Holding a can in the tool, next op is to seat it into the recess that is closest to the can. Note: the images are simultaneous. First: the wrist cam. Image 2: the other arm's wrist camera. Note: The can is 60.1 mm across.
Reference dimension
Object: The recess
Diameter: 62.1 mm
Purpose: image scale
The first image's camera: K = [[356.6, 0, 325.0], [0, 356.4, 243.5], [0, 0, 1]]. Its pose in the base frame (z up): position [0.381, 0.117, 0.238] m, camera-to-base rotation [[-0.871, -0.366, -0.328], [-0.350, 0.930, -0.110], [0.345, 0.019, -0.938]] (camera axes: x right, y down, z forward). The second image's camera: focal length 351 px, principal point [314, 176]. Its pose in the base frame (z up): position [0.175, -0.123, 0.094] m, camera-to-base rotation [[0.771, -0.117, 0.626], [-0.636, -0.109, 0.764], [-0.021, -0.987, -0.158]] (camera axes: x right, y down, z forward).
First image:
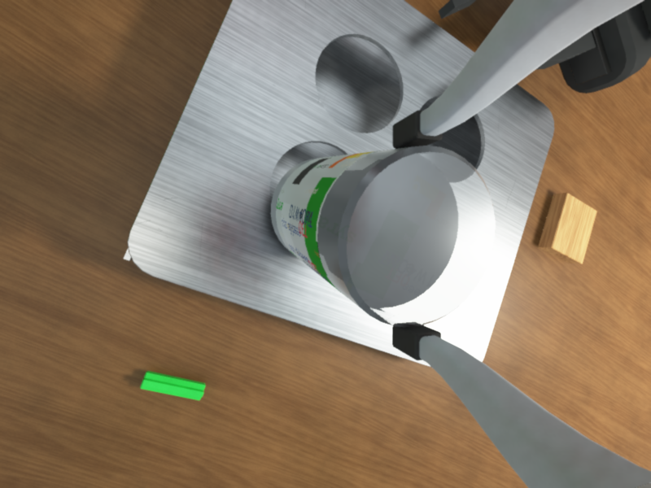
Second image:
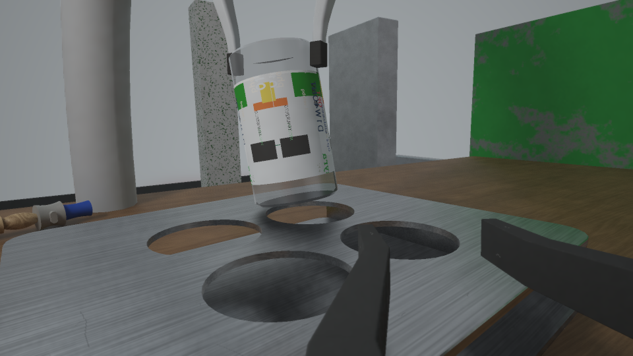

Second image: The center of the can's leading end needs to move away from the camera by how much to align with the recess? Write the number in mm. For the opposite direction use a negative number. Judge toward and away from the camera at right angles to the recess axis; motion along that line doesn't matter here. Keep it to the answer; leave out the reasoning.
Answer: -8.1

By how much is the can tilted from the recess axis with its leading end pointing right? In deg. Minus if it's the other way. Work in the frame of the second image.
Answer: 8

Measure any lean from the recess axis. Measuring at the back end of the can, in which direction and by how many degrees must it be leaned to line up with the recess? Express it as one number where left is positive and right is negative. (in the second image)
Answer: -8°

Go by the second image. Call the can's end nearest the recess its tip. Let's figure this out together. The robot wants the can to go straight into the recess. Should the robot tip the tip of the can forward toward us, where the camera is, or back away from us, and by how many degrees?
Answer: Back away from us, 5 degrees.
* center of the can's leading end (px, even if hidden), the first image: [320, 210]
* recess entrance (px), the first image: [319, 191]
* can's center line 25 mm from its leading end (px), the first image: [336, 215]
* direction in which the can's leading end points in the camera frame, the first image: [-0.34, -0.18, 0.92]
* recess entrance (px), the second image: [310, 211]
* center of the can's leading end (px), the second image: [297, 198]
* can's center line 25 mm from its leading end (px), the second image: [291, 163]
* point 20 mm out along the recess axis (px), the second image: [309, 183]
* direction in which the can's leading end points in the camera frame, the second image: [0.16, 0.98, 0.08]
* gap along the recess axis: 7.8 mm
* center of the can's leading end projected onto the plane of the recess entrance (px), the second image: [297, 208]
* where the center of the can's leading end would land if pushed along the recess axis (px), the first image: [316, 211]

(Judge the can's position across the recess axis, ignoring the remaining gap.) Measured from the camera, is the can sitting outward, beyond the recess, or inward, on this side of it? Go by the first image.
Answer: Inward

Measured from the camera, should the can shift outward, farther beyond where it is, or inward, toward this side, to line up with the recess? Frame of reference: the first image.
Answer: Outward

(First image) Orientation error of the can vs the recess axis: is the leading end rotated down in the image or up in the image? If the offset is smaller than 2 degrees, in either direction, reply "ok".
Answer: up
